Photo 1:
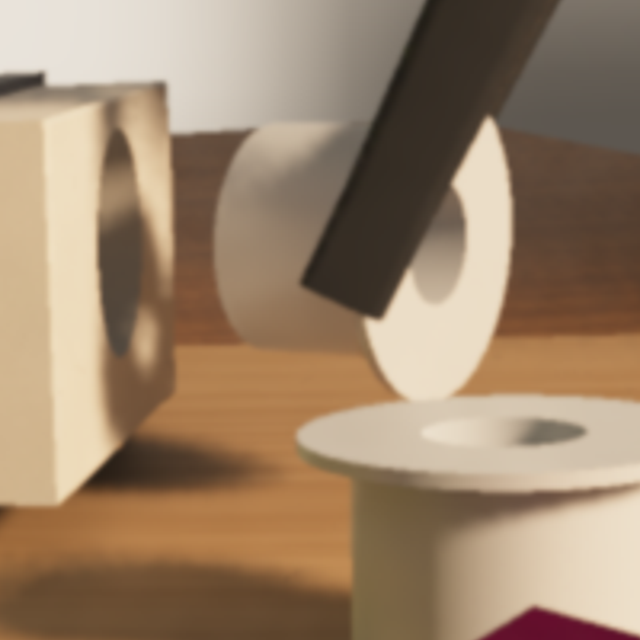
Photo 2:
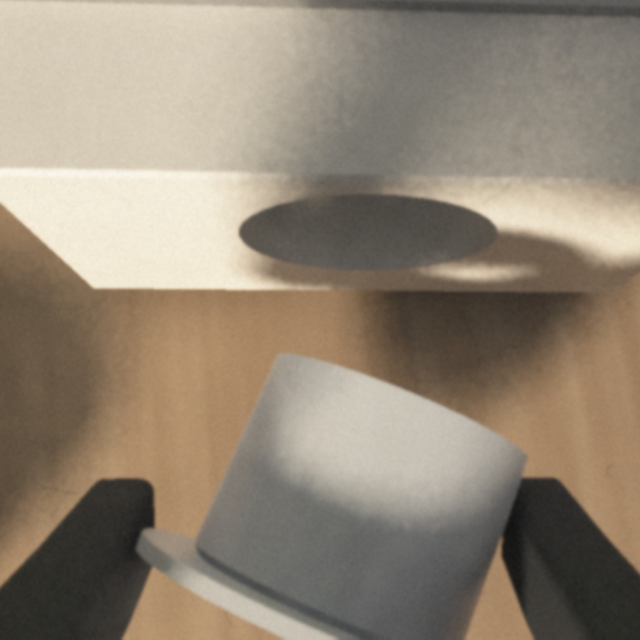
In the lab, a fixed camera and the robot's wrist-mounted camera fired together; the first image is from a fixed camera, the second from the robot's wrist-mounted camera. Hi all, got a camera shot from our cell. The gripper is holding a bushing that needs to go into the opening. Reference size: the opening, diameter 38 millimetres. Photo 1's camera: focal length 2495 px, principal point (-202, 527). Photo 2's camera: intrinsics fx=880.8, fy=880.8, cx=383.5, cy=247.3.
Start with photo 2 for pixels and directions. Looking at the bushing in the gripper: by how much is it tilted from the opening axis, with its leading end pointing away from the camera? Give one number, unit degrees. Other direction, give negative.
1
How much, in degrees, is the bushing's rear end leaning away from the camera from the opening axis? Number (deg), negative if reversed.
-1
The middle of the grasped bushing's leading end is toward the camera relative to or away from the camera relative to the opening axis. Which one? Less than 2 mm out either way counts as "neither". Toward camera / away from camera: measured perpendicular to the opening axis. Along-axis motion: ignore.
neither
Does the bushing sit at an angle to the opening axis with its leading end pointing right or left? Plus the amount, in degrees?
right, 22°
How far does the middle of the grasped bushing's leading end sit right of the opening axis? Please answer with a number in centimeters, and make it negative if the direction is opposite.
0.4
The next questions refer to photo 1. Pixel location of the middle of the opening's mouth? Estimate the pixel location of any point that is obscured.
(120, 243)
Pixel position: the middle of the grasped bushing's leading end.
(274, 237)
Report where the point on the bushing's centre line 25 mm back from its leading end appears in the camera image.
(412, 242)
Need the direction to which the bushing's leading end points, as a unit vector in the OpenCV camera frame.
[-0.75, -0.10, 0.65]
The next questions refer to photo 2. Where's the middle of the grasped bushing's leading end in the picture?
(400, 408)
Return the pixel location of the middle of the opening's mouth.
(368, 237)
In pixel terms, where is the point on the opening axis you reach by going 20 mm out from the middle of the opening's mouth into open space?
(368, 373)
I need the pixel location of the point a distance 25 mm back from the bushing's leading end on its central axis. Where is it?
(329, 585)
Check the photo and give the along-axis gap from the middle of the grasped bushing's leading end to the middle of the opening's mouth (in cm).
2.5 cm
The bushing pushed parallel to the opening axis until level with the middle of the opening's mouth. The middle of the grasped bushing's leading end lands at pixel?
(398, 238)
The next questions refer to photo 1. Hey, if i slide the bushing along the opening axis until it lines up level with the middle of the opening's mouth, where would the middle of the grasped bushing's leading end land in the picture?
(125, 240)
